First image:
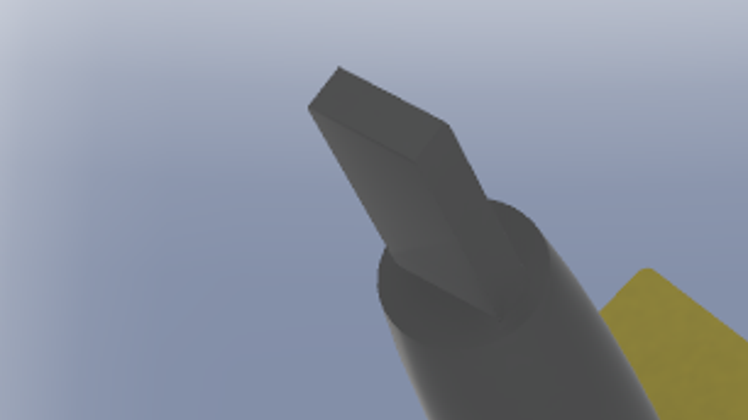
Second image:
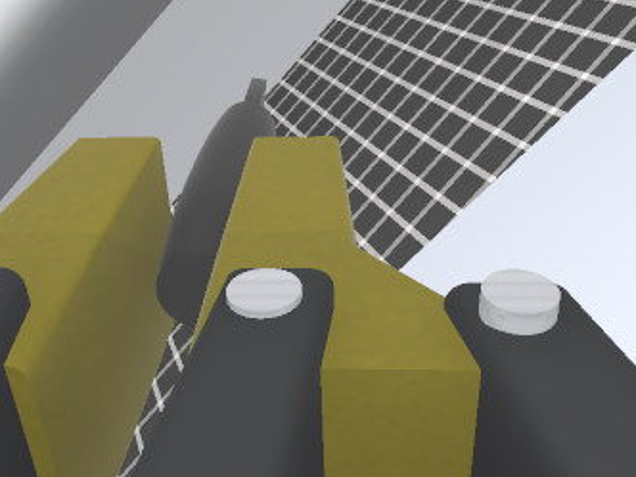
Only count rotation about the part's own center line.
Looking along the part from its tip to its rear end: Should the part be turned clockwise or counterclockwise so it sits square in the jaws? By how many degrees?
9 degrees clockwise
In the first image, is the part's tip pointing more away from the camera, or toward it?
toward
